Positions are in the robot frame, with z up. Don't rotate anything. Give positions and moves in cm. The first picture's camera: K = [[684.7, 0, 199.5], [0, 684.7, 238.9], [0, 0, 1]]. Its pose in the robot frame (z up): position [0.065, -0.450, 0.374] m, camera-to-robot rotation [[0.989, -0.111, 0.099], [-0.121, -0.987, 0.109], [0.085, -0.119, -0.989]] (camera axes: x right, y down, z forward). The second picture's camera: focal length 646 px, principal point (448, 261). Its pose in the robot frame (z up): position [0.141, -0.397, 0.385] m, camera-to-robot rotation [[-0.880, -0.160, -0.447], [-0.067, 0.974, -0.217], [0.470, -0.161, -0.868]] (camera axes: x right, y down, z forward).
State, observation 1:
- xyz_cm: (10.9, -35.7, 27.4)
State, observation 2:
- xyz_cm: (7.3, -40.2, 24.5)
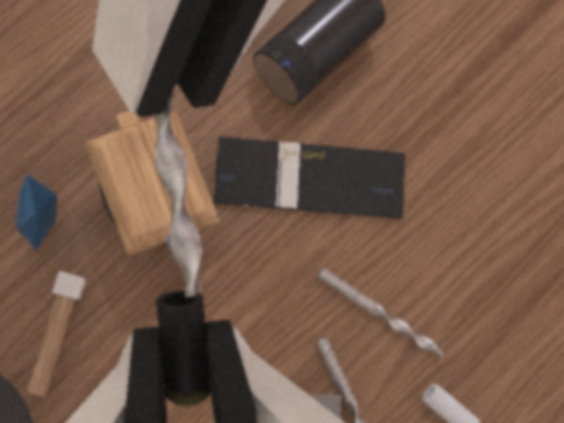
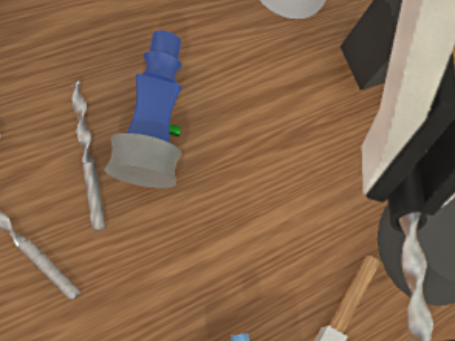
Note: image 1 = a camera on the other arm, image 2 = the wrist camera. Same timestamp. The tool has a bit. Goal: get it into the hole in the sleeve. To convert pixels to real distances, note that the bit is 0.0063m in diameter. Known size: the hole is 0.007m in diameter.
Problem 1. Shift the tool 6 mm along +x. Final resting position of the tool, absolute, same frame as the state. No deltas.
(7.9, -40.2, 24.5)
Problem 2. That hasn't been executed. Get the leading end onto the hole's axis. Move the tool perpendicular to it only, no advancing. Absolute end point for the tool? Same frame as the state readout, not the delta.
(7.0, -40.0, 24.0)
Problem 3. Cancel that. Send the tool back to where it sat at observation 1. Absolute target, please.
(10.9, -35.7, 27.4)
